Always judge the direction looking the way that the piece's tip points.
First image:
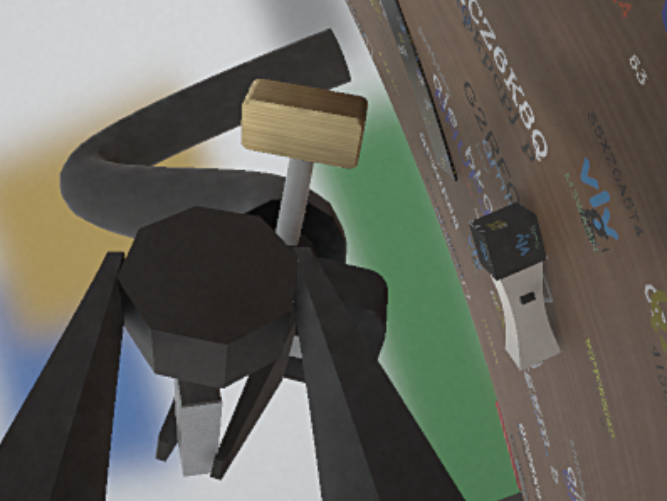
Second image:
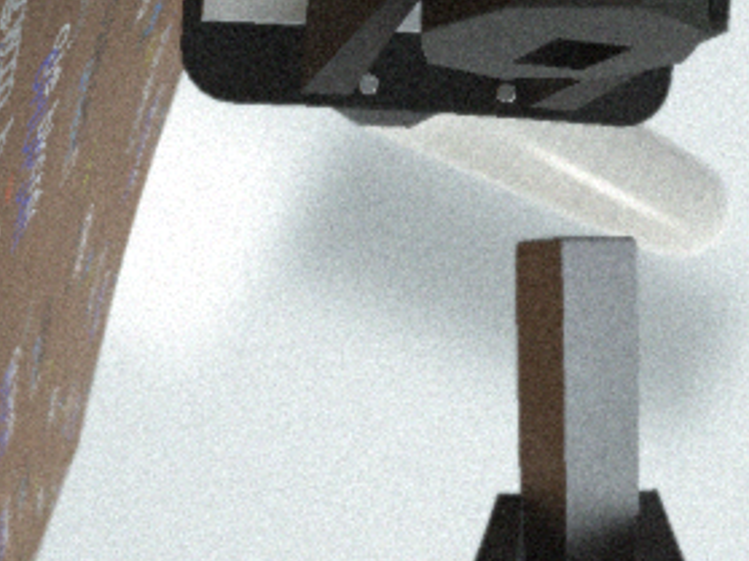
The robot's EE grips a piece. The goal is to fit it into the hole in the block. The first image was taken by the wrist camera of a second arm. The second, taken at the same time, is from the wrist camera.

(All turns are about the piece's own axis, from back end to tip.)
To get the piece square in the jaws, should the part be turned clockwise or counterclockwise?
Counterclockwise

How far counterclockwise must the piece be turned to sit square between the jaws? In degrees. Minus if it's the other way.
28.8
